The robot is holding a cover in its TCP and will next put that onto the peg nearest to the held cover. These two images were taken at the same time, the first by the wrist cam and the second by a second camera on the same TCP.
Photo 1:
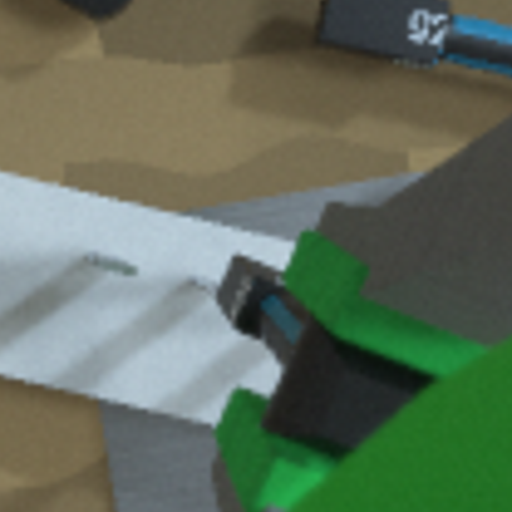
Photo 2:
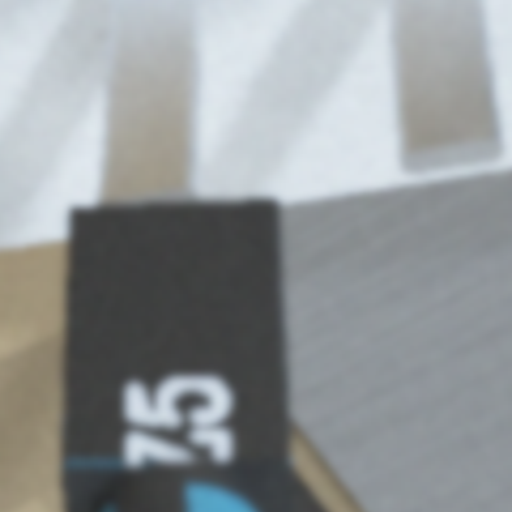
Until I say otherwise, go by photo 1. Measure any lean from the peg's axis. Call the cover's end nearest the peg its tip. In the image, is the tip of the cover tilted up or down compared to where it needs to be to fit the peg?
up
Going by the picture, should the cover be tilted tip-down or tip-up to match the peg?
tip-down
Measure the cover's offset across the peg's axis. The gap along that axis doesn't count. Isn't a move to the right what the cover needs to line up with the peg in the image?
No
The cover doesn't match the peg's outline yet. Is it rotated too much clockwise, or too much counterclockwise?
It's rotated too much clockwise.
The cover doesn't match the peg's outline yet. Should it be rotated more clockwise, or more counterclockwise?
It should be rotated more counterclockwise.
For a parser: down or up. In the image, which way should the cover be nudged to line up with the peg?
down
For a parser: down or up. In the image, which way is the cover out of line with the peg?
up
